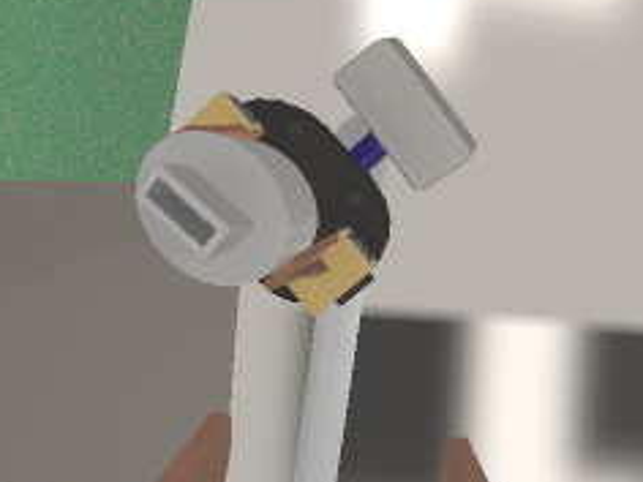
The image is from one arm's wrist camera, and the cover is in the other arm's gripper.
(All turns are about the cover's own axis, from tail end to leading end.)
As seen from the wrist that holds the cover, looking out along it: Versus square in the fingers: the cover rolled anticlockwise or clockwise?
Clockwise
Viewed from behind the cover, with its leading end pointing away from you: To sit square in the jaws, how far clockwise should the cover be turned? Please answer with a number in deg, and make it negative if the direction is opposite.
-8
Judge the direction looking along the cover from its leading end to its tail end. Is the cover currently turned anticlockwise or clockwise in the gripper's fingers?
Anticlockwise
